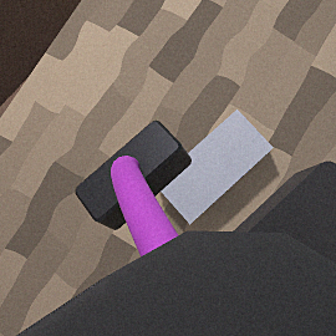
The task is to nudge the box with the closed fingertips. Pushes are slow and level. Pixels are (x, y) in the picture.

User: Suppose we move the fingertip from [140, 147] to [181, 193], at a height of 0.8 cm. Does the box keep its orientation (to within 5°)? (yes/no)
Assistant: no
